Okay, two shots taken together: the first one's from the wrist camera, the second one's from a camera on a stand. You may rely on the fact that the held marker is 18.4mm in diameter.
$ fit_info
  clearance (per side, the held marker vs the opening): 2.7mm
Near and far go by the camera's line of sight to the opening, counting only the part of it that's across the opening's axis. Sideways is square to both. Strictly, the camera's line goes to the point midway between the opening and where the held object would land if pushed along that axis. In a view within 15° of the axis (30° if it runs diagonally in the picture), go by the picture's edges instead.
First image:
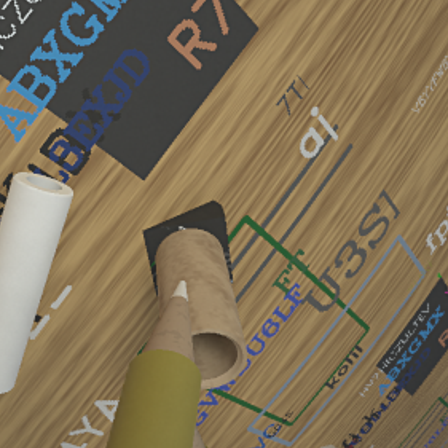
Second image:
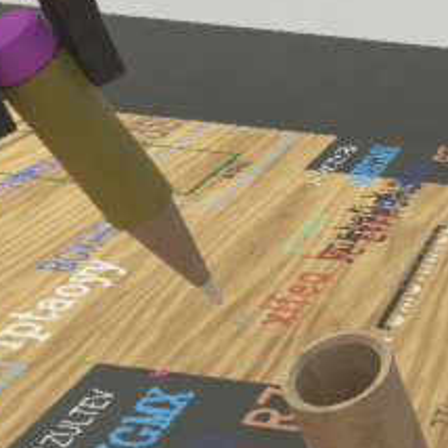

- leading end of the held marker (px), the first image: (182,283)
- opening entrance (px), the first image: (205,360)
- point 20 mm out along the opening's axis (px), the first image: (211,402)
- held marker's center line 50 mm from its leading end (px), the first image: (158,406)
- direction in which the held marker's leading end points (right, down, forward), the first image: [0.20, -0.53, 0.82]
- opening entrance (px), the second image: (336,369)
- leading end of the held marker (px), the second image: (221,302)
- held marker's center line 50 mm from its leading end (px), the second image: (120,178)
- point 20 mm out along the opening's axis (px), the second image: (312,313)
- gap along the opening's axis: 8.8 mm
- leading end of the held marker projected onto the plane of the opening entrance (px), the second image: (232,325)
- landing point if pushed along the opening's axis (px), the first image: (180,266)
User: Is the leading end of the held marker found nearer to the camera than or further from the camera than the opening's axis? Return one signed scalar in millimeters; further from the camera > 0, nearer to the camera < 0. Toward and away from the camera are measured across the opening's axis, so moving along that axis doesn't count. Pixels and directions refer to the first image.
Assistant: -42.7
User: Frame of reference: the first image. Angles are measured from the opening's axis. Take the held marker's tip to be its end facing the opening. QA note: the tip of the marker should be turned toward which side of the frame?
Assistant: Left
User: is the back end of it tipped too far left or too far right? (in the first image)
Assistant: left
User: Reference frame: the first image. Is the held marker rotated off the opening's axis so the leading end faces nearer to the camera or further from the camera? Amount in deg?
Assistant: further, 3.1°
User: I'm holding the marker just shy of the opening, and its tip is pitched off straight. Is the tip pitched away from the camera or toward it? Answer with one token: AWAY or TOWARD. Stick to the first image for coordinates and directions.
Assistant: AWAY
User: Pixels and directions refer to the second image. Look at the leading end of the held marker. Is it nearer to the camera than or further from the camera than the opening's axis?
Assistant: further
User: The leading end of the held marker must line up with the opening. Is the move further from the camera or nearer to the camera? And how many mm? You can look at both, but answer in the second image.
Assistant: nearer, 37.6 mm
